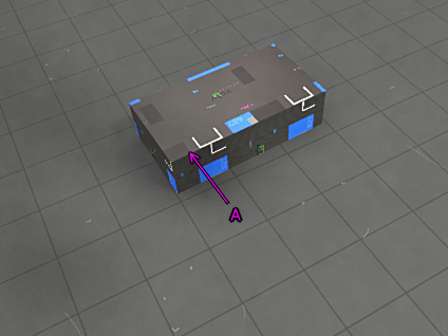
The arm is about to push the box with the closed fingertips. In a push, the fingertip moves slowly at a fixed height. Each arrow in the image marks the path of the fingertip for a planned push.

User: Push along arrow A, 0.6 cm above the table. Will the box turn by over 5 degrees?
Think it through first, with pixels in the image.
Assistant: The push goes from [227, 202] to [190, 153].
In the image, it goes mostly up.
The center of mass is at [228, 113]. Projected to the push's height, it's at [229, 123].
The push's line passes left of the center of mass.
Pushing up, left of the center of mass, turns it clockwise.
Answer: Yes.
